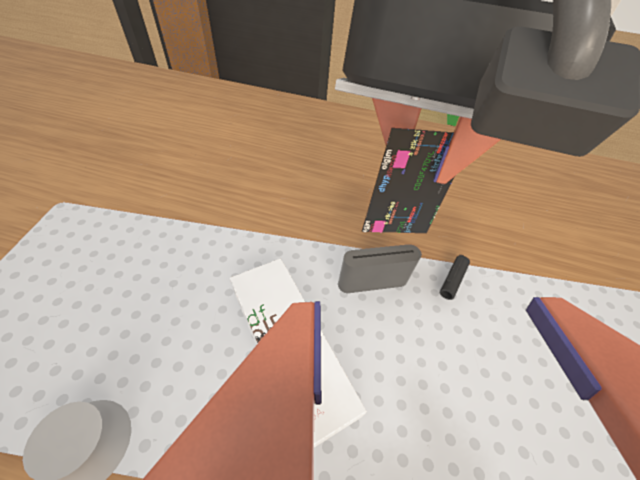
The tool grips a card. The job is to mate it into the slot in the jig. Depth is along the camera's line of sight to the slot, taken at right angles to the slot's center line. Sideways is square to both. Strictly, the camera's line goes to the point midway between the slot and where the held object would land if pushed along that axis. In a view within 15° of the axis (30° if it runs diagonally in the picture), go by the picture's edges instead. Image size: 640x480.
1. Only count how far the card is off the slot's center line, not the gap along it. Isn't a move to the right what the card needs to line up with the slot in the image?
No

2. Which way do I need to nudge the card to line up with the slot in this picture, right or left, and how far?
Left, 1.8 mm

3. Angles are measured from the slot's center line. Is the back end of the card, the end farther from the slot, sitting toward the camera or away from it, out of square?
Away from it

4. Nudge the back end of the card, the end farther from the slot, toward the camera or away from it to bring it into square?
Toward the camera

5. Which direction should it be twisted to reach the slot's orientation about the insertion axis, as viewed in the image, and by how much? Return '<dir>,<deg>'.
counterclockwise,6

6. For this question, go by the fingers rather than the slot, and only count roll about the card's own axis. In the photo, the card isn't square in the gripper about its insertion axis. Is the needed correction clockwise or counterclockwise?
Clockwise
